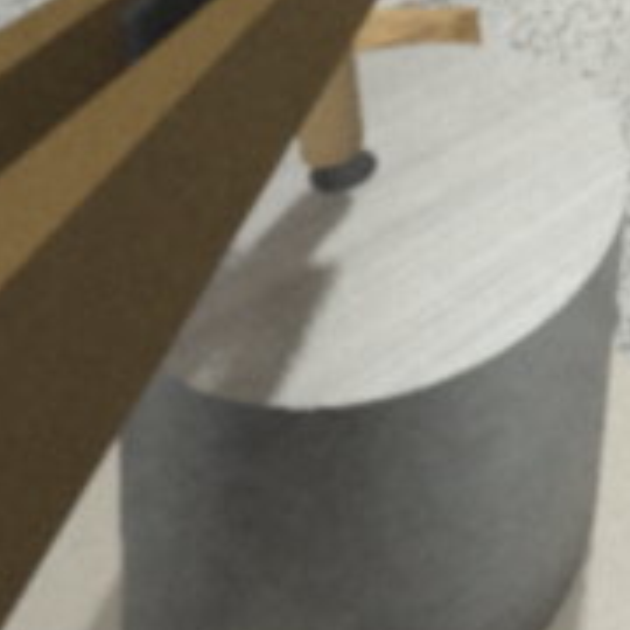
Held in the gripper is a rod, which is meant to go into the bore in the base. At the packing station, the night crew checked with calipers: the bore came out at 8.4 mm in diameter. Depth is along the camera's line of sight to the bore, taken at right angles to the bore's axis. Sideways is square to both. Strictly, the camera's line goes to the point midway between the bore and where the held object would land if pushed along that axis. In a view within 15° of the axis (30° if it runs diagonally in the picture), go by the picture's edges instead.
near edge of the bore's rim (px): (342, 192)
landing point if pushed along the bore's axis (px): (332, 188)
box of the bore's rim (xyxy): [308, 147, 377, 193]
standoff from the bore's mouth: 0.0059 m
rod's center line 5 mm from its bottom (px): (329, 116)
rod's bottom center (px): (333, 149)
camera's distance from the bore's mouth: 17.4 cm
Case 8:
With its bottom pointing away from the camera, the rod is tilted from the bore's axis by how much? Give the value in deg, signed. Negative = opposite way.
-3
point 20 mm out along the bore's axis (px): (347, 38)
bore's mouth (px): (343, 169)
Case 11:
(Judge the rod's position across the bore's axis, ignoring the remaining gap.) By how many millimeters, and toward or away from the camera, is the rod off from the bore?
3.1 mm toward the camera.
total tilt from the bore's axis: 7°
